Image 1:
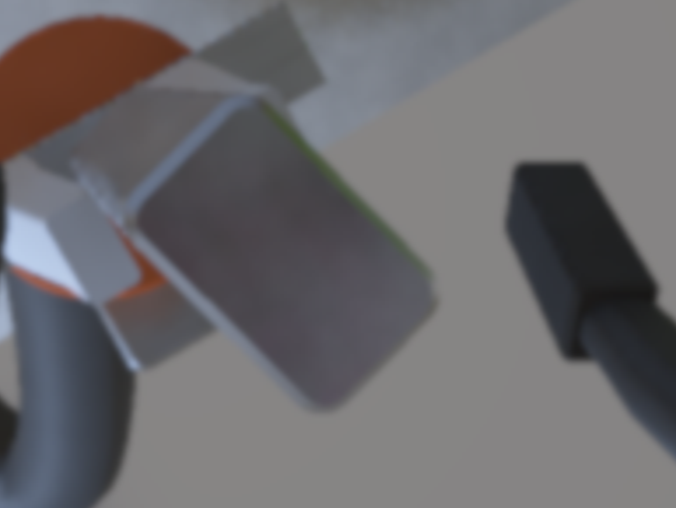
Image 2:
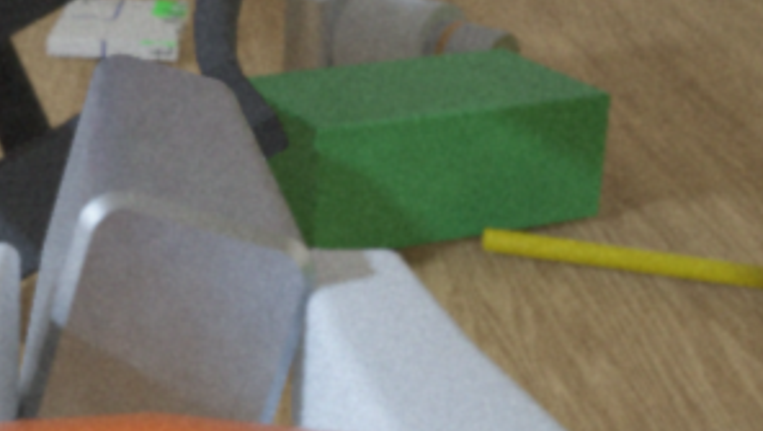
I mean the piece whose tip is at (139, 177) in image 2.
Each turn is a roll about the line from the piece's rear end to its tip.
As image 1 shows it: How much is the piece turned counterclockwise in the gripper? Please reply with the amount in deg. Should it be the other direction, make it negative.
+15
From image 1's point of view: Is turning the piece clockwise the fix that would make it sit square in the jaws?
Yes
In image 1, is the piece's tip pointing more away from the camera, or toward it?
Toward
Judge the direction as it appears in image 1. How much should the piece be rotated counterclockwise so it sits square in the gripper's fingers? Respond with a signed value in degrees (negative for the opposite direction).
-15
